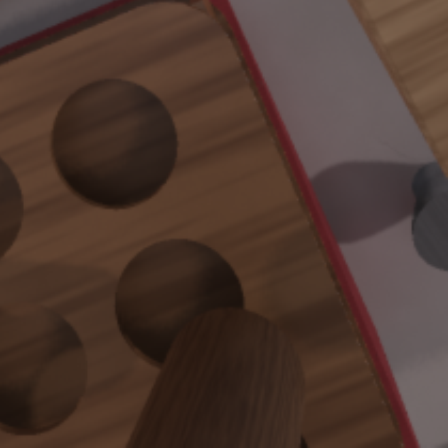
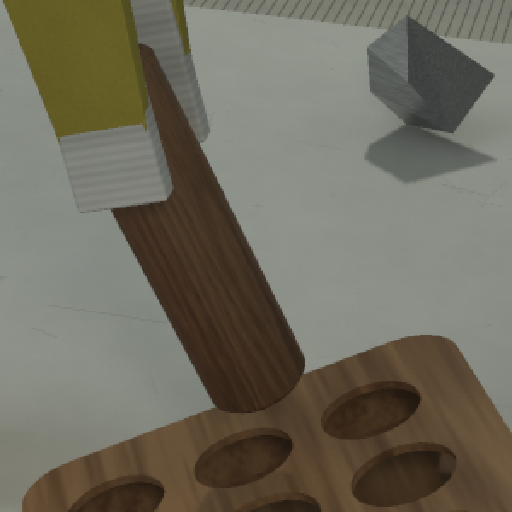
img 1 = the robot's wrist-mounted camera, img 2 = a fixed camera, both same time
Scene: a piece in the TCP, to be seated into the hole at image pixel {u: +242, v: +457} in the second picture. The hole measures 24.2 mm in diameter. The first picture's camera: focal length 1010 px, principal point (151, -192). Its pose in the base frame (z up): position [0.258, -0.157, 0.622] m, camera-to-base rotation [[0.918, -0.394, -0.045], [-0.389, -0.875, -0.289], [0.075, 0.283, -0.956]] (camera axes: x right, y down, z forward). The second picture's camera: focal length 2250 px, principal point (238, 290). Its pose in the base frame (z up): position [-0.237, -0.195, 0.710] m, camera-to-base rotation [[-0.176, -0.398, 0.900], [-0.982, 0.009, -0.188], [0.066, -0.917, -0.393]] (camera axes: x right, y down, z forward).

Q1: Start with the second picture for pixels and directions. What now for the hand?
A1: Swing the piece's rear end 6° right and 5° to the far side, pivoting on its tip. Move the piece 9.8 mm left and 7.1 mm to the near side. Then guide it straight in.
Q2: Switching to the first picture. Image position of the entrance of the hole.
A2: (179, 305)
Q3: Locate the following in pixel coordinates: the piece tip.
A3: (235, 377)
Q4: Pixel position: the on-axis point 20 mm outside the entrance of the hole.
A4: (173, 357)
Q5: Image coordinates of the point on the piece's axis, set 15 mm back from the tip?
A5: (224, 417)
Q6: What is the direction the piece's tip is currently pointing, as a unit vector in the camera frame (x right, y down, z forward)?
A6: [0.20, 0.13, 0.97]
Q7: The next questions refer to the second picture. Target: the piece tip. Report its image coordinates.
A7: (260, 384)
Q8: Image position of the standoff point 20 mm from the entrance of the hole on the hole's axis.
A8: (216, 386)
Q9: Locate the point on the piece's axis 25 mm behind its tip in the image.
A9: (218, 302)
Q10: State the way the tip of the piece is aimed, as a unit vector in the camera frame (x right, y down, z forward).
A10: [0.39, 0.77, 0.51]
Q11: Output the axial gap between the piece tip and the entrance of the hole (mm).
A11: 12.7
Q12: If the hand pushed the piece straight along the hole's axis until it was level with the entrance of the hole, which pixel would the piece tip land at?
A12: (277, 429)
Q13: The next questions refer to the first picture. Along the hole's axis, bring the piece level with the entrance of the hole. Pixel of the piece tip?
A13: (235, 342)
